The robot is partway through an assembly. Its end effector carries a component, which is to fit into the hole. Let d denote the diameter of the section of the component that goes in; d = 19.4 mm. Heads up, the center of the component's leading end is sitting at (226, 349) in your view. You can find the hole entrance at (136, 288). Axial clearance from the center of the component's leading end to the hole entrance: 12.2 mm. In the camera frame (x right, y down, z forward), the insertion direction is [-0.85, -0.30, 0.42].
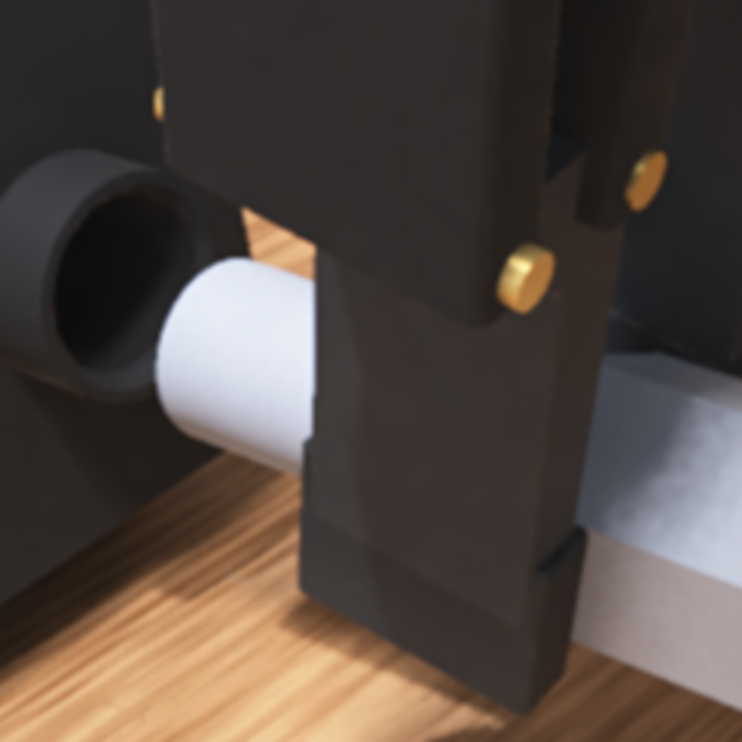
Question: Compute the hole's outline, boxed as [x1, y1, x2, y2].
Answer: [62, 195, 204, 378]
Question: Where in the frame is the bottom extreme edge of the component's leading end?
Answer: (196, 436)
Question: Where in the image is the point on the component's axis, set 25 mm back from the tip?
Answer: (411, 417)
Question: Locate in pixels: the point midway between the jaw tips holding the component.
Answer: (528, 531)
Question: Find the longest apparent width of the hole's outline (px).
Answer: 187
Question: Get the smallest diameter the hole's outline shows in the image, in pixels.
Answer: 137
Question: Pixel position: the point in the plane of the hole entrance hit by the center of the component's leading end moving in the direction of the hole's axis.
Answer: (142, 320)
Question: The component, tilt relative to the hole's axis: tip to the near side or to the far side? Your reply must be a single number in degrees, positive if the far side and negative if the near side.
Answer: -1
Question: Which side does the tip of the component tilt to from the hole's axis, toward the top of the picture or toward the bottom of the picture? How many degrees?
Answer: 1° up
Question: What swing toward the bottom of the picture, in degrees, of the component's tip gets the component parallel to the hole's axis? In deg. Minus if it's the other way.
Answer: +1
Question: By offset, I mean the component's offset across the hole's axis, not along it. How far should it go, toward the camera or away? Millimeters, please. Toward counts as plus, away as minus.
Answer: +2.5 mm
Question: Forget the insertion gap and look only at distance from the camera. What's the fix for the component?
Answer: Move it toward the camera.
